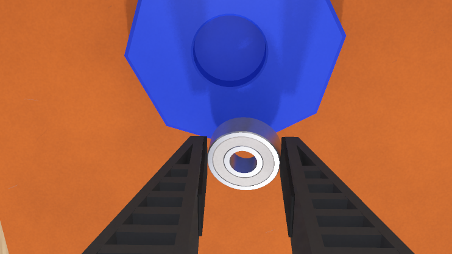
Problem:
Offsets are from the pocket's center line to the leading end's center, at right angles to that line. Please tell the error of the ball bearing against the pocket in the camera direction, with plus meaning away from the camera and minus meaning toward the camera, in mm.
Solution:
+26 mm

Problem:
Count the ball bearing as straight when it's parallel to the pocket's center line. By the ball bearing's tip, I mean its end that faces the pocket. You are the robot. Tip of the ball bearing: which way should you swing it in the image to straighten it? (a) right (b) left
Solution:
b

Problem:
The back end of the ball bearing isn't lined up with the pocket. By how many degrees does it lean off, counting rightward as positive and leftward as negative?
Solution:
-6°

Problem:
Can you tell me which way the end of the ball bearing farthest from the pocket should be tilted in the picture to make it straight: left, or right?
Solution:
Right

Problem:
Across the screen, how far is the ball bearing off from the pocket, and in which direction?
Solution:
4 mm to the right

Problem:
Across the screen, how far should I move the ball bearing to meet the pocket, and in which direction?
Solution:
4 mm to the left

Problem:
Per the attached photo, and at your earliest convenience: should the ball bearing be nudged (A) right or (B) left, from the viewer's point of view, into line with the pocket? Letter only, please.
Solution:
B

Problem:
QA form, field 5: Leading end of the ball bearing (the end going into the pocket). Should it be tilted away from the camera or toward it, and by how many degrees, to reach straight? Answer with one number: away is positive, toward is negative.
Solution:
13°

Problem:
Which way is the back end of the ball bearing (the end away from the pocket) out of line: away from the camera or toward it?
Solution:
Away from the camera
